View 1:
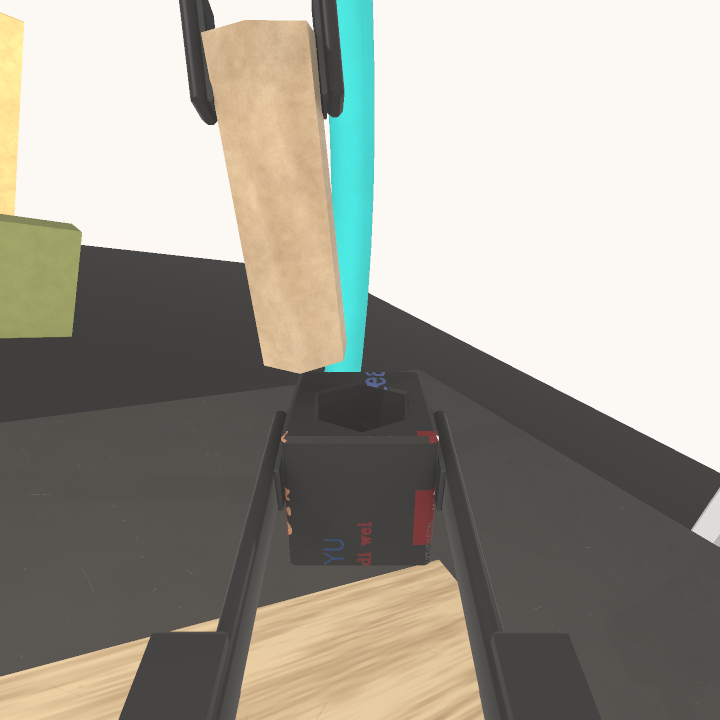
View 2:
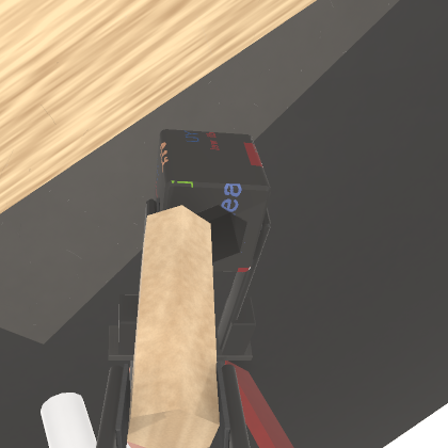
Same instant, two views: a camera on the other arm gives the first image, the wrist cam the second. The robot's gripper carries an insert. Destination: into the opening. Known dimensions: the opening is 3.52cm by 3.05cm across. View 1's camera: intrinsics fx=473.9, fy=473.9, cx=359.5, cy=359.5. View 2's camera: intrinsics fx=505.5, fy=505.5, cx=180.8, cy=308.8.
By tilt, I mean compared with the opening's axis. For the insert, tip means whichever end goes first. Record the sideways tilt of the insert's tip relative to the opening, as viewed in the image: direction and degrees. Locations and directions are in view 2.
Right, 6°

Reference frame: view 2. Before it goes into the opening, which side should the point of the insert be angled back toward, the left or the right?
It should be angled back toward the left.

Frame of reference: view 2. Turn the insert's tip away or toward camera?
away

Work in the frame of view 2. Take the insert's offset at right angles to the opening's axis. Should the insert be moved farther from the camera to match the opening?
Yes

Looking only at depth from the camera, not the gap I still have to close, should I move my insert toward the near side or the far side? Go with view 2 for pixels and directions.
Toward the far side.

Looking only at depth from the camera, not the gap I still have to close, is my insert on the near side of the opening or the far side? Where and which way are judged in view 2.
It's on the near side.

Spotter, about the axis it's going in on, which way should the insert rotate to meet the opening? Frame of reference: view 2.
Counterclockwise

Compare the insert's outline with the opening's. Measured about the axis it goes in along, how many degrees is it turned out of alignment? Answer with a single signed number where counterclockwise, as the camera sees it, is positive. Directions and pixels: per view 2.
-2 degrees

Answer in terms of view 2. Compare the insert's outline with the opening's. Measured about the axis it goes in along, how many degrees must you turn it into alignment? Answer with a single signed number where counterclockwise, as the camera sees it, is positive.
+2 degrees

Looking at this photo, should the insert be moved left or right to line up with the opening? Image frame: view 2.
It should be moved right.

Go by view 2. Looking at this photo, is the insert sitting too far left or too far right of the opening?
It's sitting too far left.
